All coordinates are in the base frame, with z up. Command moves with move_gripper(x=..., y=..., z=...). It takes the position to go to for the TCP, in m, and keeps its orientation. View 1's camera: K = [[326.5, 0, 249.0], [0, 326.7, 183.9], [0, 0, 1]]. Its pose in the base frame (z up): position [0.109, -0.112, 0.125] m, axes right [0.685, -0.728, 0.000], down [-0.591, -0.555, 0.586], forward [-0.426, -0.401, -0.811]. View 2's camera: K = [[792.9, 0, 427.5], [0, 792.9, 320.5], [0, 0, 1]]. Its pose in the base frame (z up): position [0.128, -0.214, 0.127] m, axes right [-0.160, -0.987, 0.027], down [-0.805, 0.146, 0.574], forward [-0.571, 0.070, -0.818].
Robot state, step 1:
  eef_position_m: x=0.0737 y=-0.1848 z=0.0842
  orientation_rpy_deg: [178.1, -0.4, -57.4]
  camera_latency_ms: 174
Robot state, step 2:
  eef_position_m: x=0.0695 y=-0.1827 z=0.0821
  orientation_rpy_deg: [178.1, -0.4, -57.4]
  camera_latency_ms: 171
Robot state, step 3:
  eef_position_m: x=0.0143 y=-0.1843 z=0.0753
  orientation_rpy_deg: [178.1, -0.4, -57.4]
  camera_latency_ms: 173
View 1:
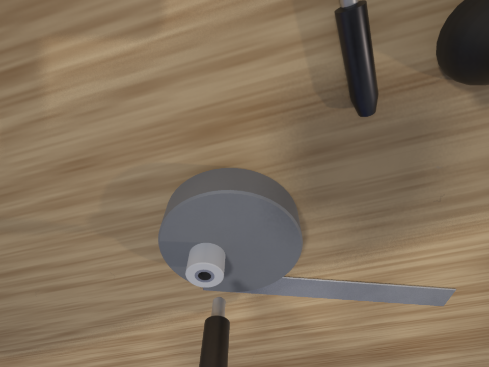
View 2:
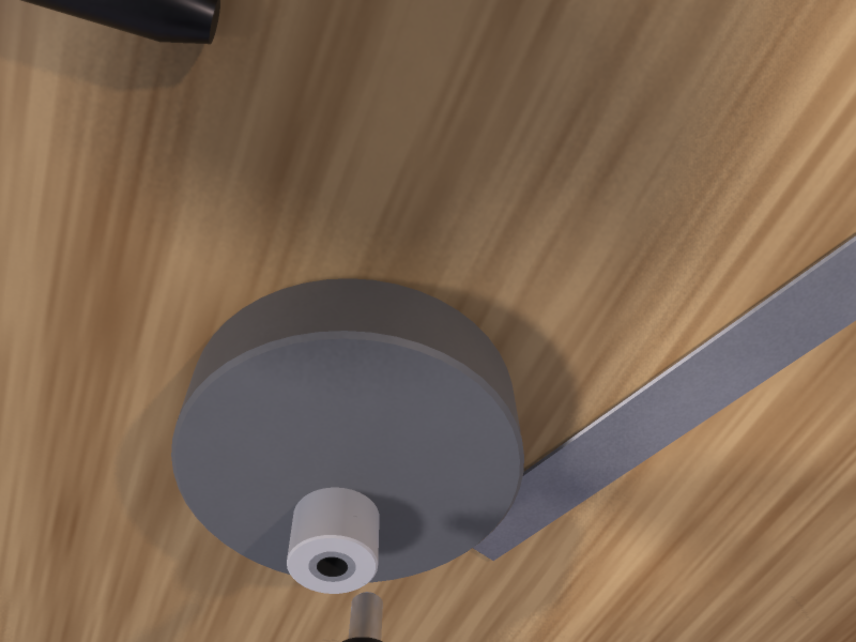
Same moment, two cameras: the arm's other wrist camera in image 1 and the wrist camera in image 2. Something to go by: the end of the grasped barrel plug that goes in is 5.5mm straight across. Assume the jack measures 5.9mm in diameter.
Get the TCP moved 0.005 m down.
move_gripper(x=0.0143, y=-0.1843, z=0.0703)
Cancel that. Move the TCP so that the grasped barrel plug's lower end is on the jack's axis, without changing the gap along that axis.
move_gripper(x=0.0120, y=-0.1767, z=0.0753)
